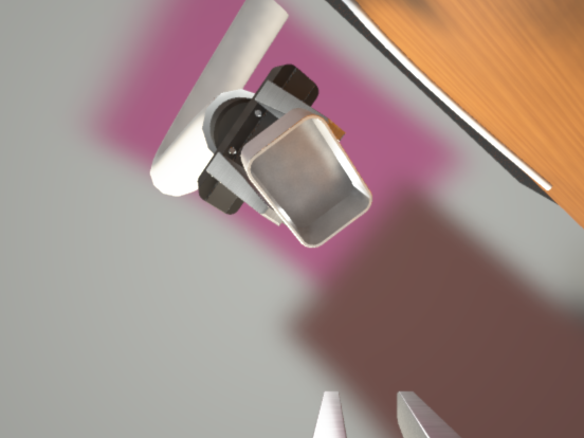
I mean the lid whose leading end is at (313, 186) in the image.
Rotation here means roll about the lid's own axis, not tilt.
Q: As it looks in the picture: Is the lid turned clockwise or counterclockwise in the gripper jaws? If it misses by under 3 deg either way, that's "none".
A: Clockwise
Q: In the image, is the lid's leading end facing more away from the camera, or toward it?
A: Toward
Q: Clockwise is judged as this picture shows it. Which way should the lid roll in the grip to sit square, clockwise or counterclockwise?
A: Counterclockwise
